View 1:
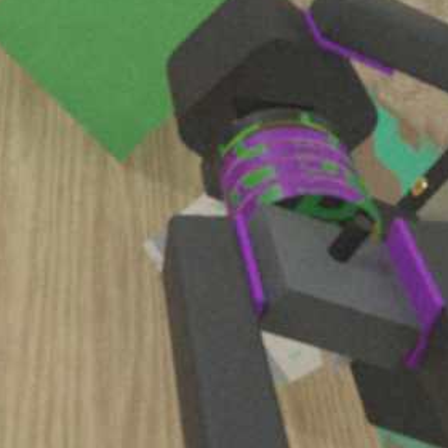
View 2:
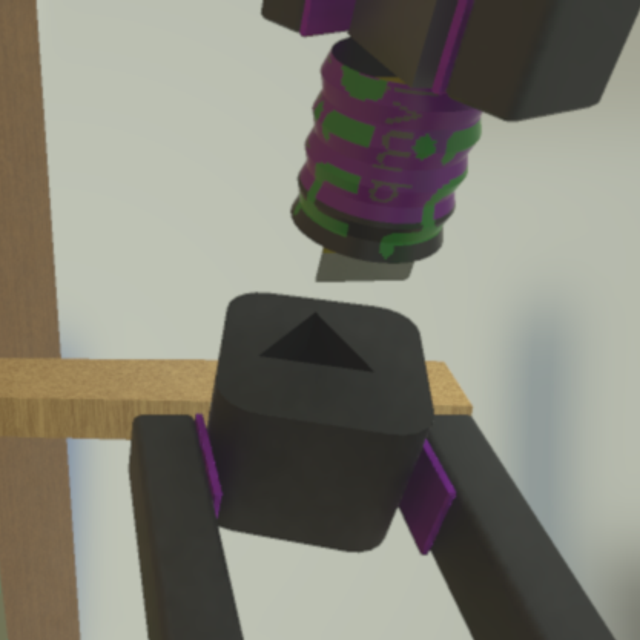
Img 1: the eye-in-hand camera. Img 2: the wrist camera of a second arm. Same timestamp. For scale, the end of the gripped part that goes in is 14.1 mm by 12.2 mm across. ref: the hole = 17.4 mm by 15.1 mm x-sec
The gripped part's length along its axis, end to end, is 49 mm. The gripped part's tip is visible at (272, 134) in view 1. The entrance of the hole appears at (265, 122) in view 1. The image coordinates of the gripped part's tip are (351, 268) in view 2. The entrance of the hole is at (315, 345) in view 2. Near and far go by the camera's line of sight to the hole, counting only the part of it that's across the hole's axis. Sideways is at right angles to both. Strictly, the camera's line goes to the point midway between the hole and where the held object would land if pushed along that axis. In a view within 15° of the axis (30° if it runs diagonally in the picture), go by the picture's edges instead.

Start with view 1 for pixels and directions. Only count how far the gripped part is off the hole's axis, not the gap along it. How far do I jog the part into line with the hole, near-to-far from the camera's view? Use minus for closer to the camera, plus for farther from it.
+5.4 mm

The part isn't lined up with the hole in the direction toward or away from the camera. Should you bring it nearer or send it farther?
Farther

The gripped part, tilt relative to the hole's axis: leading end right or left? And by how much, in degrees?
0°

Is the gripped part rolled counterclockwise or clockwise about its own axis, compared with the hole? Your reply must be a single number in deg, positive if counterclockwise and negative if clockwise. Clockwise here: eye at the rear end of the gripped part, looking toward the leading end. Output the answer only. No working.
17

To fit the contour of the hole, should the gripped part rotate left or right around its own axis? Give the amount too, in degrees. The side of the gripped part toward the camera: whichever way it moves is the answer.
Right, 17°

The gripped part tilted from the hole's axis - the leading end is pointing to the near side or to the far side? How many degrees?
0°
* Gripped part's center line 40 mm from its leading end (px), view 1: (324, 284)
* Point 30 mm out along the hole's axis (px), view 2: (364, 161)
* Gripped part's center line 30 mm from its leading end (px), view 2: (409, 61)
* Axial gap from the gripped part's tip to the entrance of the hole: 11.7 mm
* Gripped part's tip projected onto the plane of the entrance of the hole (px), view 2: (334, 332)
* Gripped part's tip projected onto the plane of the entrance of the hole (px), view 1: (260, 100)

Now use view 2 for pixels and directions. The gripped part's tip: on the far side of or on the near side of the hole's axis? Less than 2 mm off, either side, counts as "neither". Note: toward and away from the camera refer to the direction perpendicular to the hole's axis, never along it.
Far side
